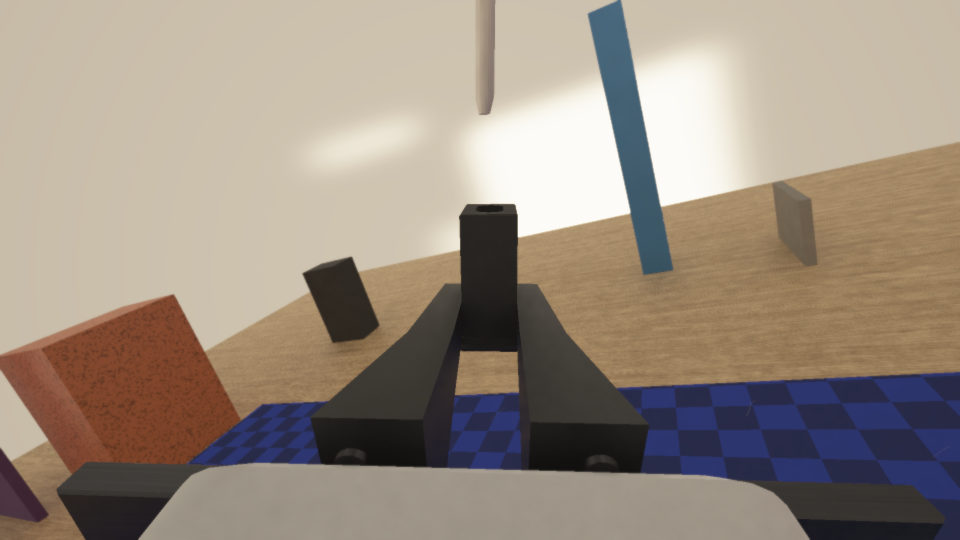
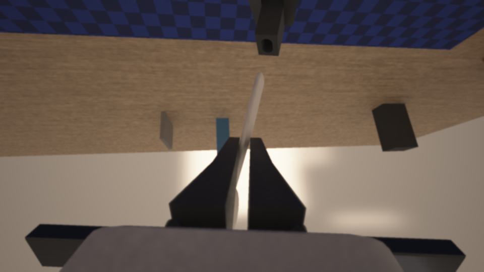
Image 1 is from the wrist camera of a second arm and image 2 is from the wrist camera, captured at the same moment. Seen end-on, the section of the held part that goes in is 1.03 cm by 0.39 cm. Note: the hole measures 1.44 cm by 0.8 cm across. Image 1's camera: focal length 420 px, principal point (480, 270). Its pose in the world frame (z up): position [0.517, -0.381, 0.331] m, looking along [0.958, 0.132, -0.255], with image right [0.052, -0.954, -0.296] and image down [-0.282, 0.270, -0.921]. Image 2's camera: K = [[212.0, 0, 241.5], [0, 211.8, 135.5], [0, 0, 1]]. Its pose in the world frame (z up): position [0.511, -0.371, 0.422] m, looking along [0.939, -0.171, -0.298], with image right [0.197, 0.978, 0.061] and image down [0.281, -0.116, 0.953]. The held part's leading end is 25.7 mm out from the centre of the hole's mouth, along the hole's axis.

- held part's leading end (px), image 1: (484, 114)
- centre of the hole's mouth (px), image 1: (489, 208)
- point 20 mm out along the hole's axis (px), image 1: (489, 136)
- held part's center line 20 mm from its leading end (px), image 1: (484, 30)
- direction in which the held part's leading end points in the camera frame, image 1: [0.00, 0.96, 0.28]
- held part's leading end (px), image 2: (261, 74)
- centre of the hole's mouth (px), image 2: (267, 46)
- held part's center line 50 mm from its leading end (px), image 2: (244, 144)
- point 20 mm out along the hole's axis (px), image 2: (261, 70)
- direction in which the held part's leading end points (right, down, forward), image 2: [0.23, -0.94, 0.23]
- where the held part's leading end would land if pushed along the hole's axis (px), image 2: (268, 42)
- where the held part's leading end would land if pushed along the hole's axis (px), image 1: (485, 210)

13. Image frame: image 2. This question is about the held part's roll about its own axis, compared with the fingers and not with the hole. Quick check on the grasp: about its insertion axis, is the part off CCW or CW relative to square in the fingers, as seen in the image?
CCW

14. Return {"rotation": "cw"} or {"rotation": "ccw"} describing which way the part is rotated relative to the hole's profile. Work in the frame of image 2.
{"rotation": "ccw"}

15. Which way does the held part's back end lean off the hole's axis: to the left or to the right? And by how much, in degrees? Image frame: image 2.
left, 0.9°

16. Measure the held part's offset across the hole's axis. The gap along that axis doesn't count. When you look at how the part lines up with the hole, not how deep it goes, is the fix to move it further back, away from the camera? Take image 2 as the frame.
Yes
